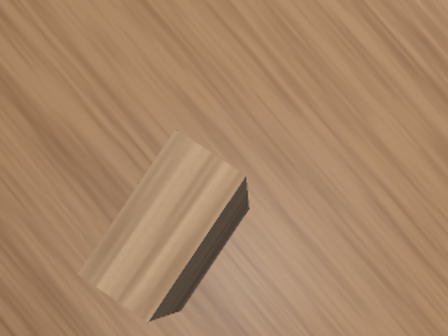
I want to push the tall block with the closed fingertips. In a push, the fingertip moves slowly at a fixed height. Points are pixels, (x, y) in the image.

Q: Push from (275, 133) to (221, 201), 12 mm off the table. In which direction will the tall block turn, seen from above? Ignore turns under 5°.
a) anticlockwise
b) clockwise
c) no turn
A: c
